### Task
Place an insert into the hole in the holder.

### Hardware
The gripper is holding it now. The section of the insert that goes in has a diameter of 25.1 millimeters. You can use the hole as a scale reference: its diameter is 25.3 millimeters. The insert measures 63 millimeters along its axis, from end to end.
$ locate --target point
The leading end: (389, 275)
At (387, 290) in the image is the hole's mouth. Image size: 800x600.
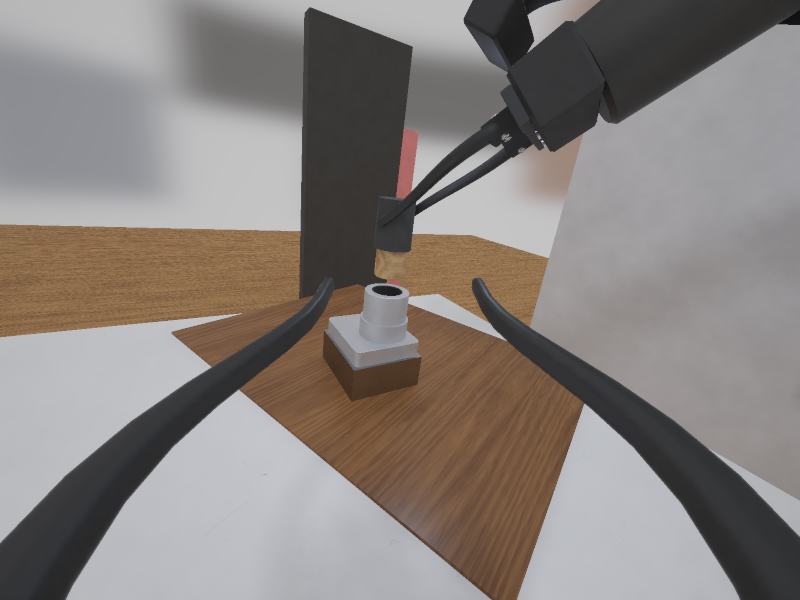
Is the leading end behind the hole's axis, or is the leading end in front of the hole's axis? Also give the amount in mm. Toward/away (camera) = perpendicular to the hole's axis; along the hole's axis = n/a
Hard to tell from this view: probably between 5.0 mm in front and 7.0 mm behind. A closer look or another angle would help.
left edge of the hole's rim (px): (372, 288)
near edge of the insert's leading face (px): (388, 279)
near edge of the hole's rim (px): (386, 295)
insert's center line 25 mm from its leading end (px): (392, 246)
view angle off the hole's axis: 71°
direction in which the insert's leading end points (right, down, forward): [-0.12, 0.94, 0.33]
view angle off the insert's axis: 73°
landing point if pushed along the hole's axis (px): (387, 290)
